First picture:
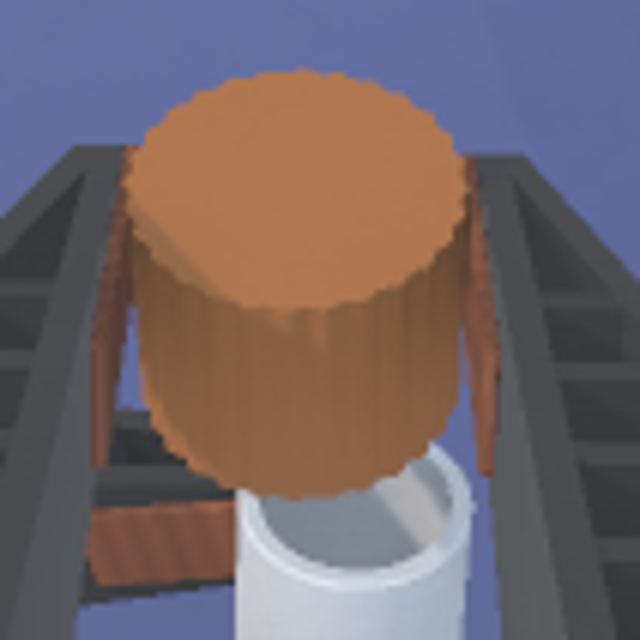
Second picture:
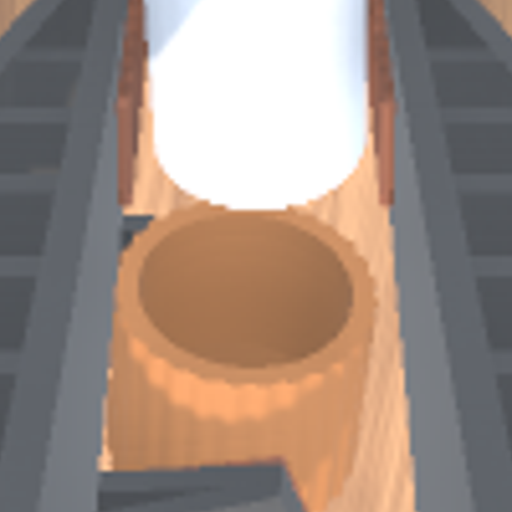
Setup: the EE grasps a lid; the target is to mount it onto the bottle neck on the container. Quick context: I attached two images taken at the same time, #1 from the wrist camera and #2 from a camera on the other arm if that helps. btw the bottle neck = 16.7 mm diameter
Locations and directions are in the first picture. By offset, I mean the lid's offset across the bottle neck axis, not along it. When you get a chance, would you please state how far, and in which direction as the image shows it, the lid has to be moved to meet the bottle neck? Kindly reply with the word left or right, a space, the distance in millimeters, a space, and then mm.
right 4.1 mm
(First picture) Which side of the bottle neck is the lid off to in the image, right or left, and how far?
Left, 4.1 mm
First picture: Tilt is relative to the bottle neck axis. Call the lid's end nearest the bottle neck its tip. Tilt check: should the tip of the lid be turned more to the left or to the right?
left
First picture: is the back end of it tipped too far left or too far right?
left
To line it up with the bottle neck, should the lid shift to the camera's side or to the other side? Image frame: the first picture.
the other side
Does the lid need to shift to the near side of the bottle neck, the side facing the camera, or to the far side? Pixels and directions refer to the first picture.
far
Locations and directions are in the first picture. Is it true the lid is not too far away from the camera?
Yes
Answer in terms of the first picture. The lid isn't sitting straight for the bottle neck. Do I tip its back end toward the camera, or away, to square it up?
Away
